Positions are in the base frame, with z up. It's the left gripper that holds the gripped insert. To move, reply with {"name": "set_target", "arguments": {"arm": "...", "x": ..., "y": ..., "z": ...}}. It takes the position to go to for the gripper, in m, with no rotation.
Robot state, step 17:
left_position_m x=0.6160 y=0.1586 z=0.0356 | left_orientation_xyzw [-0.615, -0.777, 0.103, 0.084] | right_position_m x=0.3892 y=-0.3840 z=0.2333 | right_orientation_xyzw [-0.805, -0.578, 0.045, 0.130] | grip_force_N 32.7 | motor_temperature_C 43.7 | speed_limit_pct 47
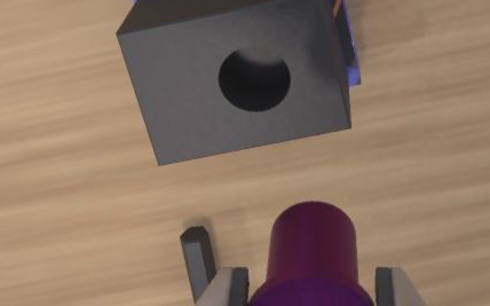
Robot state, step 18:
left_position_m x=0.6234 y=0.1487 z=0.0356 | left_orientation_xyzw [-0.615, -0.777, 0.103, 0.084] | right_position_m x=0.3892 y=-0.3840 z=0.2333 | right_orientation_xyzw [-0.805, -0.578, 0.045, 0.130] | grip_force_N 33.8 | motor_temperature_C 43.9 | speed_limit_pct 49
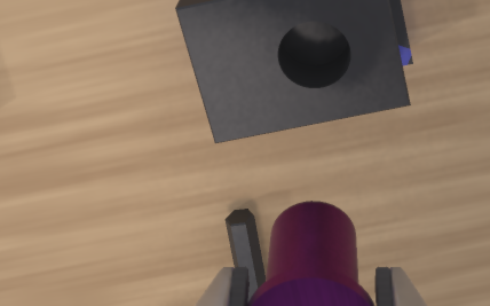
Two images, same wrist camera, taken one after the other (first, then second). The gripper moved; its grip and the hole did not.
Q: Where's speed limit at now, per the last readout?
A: 49%
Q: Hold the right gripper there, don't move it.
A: {"name": "set_target", "arguments": {"arm": "right", "x": 0.3892, "y": -0.3840, "z": 0.2333}}
